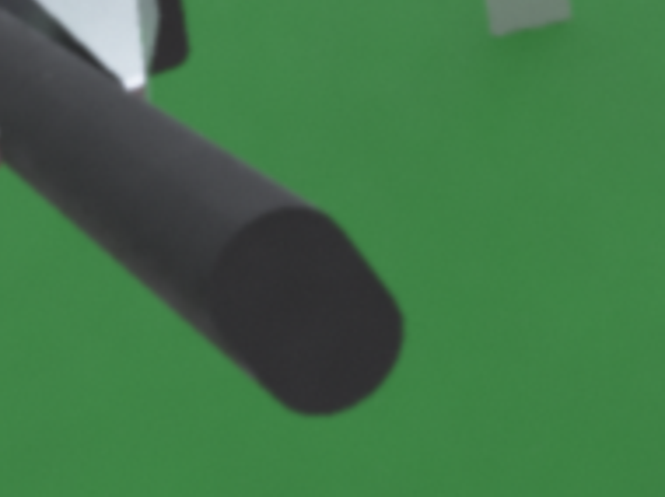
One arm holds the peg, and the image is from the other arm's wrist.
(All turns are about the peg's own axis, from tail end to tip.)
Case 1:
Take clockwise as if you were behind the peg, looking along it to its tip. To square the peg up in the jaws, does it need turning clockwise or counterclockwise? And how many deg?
Counterclockwise, 26°
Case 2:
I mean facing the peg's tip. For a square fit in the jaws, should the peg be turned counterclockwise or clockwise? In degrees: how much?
Clockwise, 26°
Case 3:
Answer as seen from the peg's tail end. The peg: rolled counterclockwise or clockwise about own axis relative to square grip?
Clockwise
